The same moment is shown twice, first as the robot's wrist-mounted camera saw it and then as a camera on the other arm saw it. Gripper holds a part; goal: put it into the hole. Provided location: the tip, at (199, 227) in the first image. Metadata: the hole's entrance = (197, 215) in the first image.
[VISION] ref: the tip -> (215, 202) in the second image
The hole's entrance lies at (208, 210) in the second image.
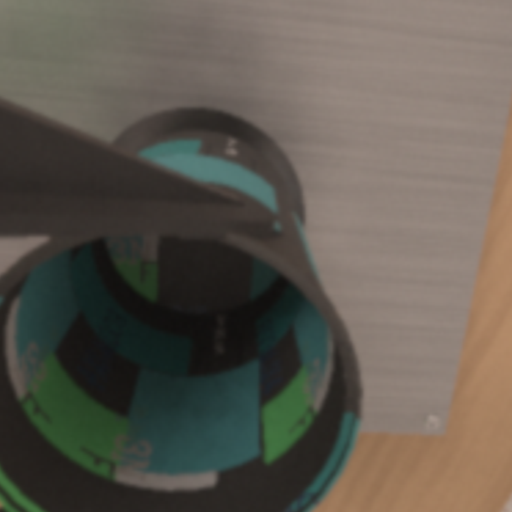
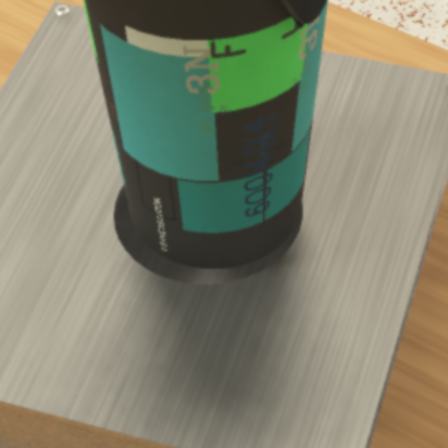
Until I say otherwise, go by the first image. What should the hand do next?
It's lined up and straight, so slide it straight in.
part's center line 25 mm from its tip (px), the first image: (193, 259)
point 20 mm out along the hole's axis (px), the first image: (192, 239)
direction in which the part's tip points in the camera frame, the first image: [-0.08, -0.38, 0.92]
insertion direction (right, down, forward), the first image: [-0.09, -0.38, 0.92]
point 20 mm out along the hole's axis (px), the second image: (205, 159)
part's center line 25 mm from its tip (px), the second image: (212, 136)
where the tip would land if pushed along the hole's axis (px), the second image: (216, 209)
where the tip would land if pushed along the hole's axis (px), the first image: (200, 224)
